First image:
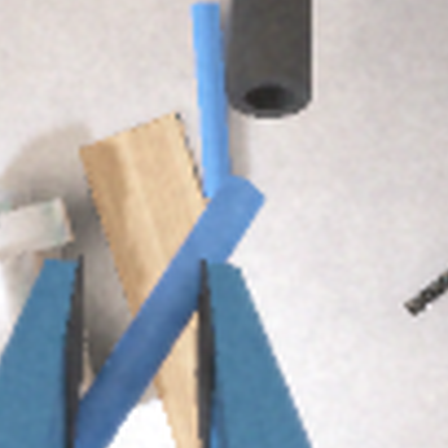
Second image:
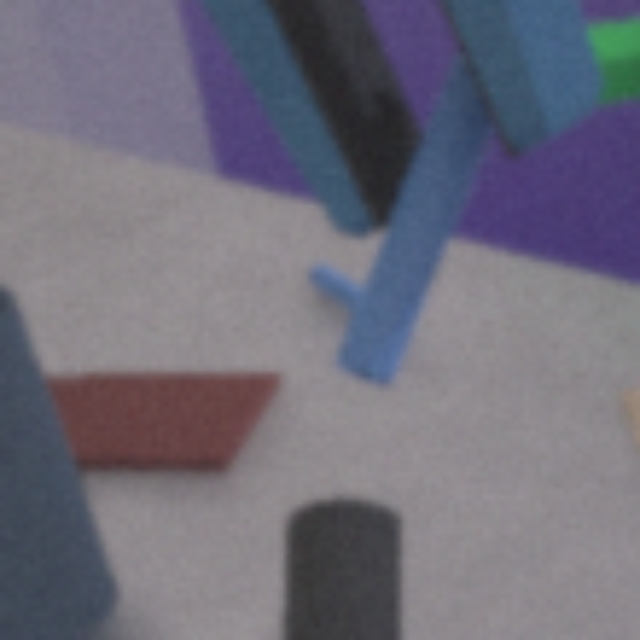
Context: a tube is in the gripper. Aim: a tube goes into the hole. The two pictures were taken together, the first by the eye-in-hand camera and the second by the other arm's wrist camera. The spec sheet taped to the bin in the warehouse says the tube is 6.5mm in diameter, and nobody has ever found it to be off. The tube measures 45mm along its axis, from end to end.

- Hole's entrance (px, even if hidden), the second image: (344, 524)
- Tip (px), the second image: (362, 374)

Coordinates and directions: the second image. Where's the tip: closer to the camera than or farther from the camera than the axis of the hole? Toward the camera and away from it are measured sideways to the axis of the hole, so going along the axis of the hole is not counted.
Closer

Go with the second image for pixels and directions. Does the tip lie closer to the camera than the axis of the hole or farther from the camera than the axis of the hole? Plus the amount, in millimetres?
3.4 mm closer

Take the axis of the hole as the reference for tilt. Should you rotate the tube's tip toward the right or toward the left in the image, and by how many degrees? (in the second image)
Toward the right, 21°

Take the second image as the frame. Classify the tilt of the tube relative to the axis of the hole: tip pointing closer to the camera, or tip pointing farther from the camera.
Farther

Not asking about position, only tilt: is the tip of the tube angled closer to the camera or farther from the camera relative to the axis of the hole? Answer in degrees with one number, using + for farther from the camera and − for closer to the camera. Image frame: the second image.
+20
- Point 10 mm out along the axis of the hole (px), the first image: (268, 160)
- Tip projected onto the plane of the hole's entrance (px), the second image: (359, 510)
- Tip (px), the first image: (244, 190)
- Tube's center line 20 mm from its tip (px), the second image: (435, 192)
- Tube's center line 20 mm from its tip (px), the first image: (170, 305)
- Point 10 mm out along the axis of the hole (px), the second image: (346, 438)
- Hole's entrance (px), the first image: (269, 98)
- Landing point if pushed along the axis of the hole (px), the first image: (247, 91)

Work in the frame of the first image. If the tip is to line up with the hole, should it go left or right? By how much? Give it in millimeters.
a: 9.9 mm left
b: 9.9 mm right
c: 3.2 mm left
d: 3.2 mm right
d

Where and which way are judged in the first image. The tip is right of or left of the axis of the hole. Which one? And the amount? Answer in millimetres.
3.2 mm left
